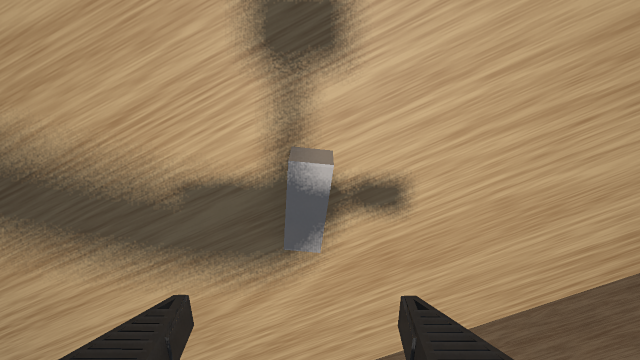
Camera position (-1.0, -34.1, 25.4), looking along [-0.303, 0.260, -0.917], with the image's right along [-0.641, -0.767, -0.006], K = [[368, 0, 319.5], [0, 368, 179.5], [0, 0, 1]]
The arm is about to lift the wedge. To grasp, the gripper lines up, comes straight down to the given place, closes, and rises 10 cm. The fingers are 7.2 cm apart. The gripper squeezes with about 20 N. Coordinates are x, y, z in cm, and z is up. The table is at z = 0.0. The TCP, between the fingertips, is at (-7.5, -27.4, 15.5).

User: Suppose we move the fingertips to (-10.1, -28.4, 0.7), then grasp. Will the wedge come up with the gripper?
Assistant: No.
